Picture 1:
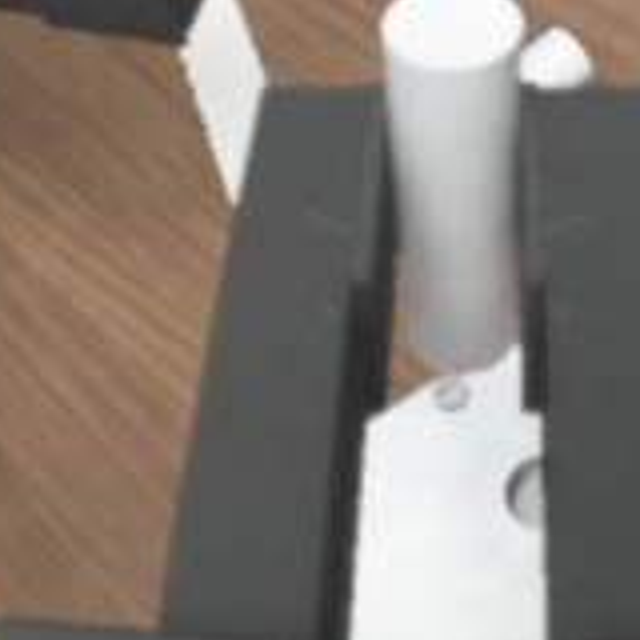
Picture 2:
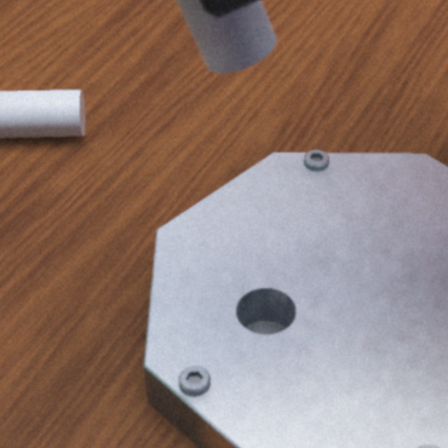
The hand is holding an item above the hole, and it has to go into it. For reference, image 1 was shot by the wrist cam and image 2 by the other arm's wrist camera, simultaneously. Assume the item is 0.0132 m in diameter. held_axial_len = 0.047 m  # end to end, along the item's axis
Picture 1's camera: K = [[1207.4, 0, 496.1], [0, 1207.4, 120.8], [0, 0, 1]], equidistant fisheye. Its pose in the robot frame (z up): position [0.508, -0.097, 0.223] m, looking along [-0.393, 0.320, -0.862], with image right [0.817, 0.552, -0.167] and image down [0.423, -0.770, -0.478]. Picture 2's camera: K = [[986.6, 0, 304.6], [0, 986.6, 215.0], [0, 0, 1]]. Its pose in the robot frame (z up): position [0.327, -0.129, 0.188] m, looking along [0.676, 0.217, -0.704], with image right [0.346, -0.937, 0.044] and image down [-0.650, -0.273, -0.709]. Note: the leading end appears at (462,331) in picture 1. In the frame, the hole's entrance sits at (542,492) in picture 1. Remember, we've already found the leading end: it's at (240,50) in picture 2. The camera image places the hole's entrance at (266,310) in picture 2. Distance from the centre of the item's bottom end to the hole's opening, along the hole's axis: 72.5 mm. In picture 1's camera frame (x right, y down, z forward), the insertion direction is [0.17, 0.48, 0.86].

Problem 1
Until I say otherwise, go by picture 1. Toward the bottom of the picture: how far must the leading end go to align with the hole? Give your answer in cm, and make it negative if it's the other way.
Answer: 0.57
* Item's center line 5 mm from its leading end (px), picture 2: (230,26)
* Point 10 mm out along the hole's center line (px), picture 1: (534,481)

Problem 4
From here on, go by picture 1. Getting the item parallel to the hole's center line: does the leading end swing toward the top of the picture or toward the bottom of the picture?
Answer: Up

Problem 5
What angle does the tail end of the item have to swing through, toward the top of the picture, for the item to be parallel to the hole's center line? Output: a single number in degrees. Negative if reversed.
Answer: -19
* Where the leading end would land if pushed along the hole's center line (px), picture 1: (541,461)

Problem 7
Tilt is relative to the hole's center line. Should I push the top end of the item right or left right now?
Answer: Left

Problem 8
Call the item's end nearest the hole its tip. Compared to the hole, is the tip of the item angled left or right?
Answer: Left.
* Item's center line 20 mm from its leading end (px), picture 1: (458,218)
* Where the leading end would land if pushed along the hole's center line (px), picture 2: (241,315)
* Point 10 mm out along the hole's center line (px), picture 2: (266,281)

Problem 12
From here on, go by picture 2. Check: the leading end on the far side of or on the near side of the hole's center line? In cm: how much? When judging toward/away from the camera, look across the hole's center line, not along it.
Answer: 0.13 cm to the near side

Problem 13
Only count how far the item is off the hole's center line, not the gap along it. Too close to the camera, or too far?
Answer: Too close.
